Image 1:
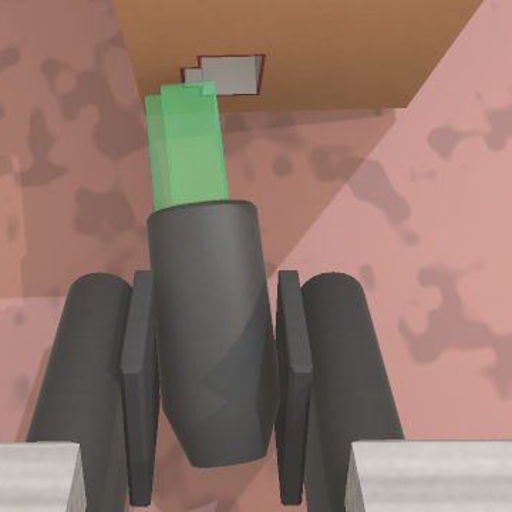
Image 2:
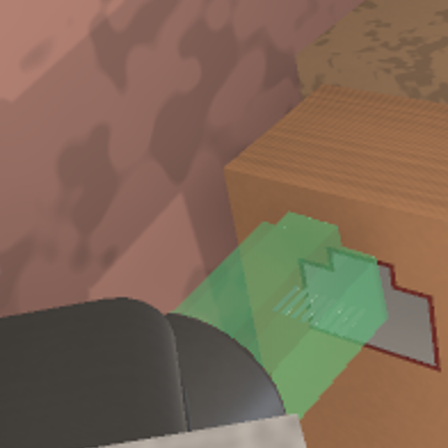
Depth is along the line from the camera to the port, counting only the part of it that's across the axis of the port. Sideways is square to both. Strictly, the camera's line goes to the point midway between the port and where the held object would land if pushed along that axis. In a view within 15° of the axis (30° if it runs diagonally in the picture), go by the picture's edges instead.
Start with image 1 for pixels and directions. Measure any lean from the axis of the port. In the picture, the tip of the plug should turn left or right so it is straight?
right

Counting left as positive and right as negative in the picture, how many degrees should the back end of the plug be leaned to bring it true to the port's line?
5°

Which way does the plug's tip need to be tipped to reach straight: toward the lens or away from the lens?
Away from the lens, by 3°.

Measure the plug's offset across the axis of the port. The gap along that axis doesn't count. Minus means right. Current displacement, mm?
5.4 mm

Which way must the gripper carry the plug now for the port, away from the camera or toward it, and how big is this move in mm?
Toward the camera, 2.5 mm.

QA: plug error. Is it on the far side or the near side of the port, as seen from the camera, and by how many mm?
Far side, 2.5 mm
